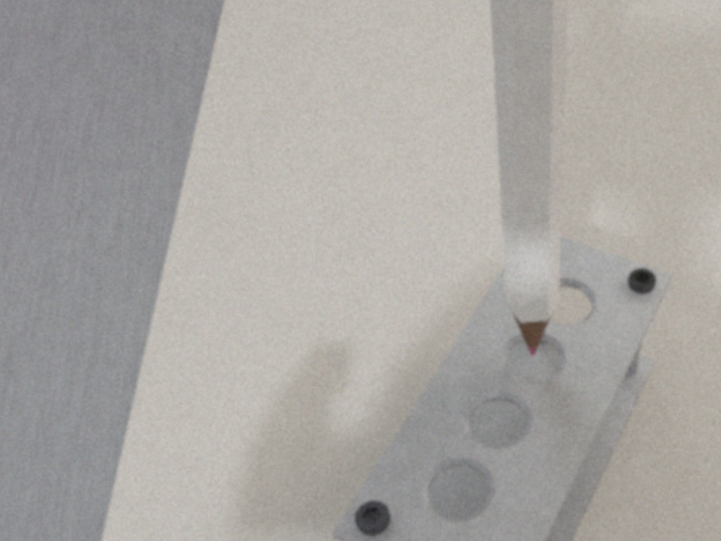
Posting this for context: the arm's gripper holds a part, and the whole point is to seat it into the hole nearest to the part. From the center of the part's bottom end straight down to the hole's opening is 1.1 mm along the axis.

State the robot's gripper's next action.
It's lined up and straight, so guide it straight in.
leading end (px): (532, 353)
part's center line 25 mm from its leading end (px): (532, 274)
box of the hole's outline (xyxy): [505, 335, 561, 380]
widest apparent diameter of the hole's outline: 56 px
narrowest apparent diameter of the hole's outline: 45 px
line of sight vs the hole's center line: 36°
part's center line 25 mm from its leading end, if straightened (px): (532, 274)
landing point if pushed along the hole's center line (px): (532, 356)
